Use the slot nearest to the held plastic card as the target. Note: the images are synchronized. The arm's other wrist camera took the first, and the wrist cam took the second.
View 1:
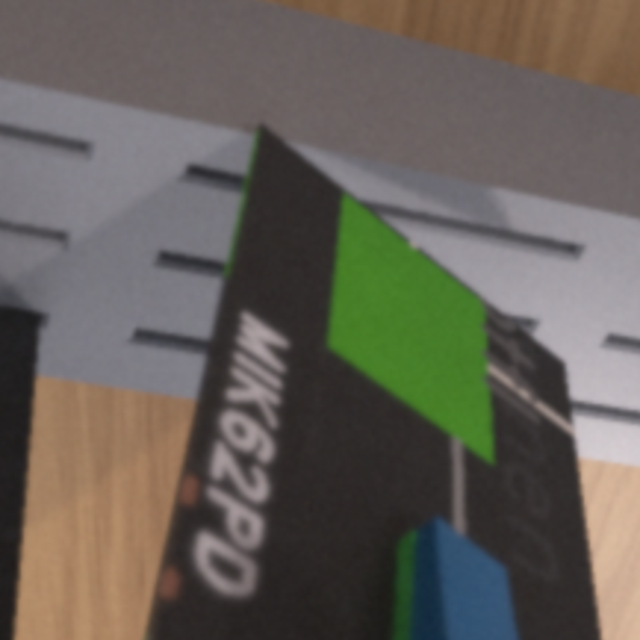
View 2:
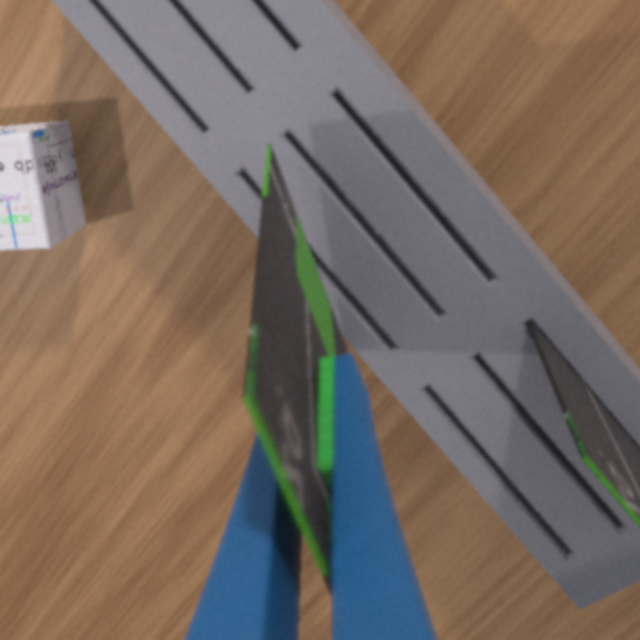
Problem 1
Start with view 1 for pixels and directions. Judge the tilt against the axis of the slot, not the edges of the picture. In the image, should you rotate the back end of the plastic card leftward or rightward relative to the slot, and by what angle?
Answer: Rightward, 10°
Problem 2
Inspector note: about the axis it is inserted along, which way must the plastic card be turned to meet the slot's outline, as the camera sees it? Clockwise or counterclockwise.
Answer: counterclockwise
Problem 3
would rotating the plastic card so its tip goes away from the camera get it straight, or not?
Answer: no
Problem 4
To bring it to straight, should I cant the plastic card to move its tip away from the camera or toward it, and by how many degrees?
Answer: Tip toward the camera, 5°
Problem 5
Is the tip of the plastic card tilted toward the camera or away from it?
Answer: away
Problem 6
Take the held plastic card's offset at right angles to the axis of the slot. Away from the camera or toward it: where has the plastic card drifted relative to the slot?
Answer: Away from it
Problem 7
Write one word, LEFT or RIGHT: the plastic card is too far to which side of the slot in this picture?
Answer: RIGHT
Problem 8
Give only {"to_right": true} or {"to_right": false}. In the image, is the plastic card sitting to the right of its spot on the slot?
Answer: {"to_right": true}
